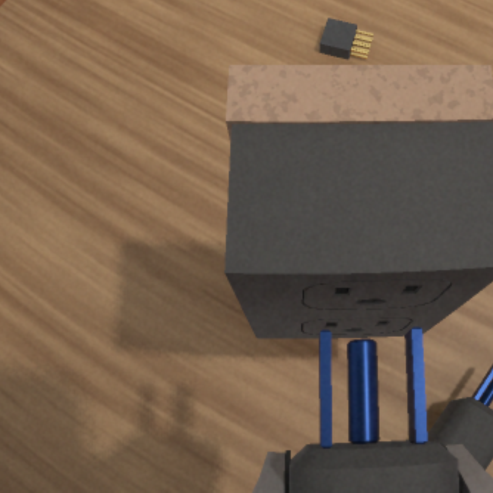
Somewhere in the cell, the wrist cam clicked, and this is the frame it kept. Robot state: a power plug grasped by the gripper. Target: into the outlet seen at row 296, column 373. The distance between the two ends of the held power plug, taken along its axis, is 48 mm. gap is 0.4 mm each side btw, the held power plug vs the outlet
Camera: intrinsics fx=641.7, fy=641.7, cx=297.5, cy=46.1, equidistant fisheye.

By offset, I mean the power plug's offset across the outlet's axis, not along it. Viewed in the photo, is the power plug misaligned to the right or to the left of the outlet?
Left

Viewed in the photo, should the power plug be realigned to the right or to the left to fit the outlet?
Right

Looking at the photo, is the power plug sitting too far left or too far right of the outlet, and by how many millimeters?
Too far left, 2 mm

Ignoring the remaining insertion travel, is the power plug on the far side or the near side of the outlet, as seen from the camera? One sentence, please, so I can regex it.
It is on the near side.

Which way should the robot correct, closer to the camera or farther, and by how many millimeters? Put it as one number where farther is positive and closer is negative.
+24 mm

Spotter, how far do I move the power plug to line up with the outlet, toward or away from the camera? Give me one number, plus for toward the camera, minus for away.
-24 mm
